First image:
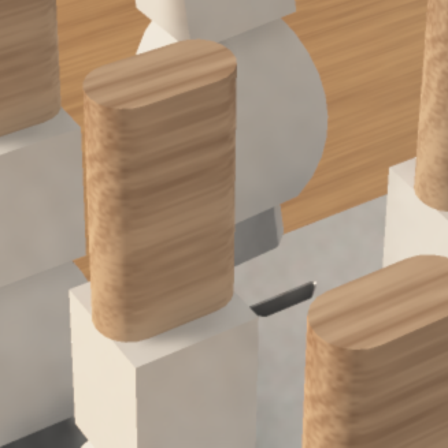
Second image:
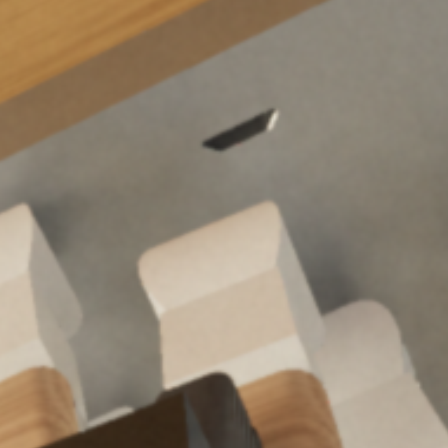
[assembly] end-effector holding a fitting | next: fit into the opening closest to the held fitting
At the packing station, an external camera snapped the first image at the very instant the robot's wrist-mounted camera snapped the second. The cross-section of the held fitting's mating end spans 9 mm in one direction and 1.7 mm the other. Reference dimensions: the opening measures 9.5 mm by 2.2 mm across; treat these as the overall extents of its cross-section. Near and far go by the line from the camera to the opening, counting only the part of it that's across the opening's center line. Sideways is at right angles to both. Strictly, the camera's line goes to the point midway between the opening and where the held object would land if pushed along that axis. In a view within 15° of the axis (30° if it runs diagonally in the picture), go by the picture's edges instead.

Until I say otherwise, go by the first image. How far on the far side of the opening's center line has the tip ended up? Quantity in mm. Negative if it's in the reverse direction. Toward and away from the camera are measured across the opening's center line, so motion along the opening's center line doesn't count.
-7.8
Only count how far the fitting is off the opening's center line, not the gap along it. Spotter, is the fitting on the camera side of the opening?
Yes
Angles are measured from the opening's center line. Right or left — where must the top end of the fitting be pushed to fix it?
It must be pushed to the right.
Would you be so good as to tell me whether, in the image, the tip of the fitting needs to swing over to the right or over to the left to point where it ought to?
It needs to swing 8° over to the left.
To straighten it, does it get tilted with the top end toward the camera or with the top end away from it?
Top toward
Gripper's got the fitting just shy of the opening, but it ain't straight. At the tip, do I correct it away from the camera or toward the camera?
Away
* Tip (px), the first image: (251, 253)
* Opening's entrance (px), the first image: (283, 301)
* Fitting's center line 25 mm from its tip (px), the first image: (222, 53)
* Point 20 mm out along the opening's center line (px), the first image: (287, 160)
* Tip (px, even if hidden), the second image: (220, 235)
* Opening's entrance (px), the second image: (241, 133)
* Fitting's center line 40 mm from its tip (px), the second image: (249, 387)
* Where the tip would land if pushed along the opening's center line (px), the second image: (200, 192)
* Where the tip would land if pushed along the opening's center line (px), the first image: (249, 347)
